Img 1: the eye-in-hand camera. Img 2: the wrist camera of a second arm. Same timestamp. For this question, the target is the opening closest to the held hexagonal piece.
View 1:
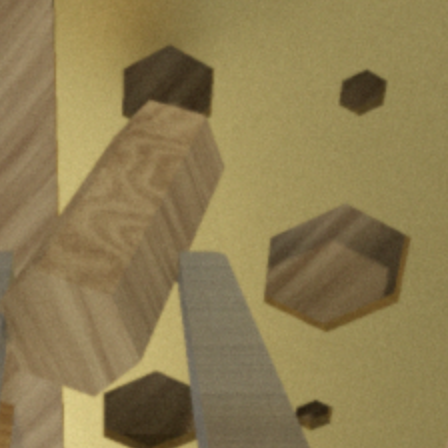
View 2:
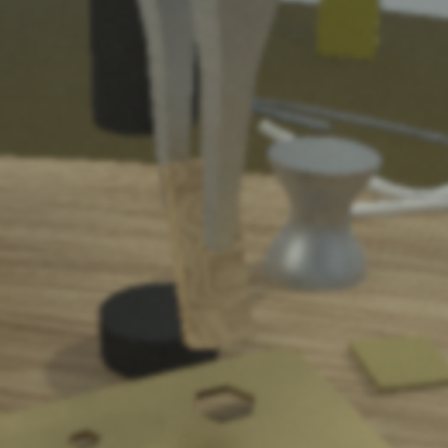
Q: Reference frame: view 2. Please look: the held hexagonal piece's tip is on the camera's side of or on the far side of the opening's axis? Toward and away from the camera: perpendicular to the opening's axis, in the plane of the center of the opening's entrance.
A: Far side
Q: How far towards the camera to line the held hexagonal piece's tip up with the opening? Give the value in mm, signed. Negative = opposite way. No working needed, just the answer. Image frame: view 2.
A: 0.7
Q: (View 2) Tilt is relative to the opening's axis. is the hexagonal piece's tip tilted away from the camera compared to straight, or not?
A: no
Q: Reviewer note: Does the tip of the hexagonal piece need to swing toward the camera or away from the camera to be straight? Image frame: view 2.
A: The tip needs to swing 17° away from the camera.
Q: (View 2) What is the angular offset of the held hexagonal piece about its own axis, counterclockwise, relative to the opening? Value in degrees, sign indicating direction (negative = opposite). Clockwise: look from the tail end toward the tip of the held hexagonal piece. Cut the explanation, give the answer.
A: 23
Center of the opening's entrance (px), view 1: [167, 92]
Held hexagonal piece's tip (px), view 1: [169, 151]
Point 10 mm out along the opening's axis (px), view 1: [171, 115]
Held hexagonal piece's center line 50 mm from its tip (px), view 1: [68, 329]
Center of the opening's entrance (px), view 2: [224, 403]
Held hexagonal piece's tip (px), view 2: [219, 339]
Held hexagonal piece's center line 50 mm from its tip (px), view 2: [196, 165]
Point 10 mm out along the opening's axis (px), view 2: [224, 375]
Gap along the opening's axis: 21.8 mm
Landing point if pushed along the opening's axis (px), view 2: [218, 402]
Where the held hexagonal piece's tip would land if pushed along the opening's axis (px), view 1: [161, 98]
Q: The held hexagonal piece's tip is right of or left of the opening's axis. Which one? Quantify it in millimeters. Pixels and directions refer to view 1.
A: Left, 1.5 mm
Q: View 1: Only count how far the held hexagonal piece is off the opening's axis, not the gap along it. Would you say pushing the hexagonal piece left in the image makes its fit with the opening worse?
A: Yes
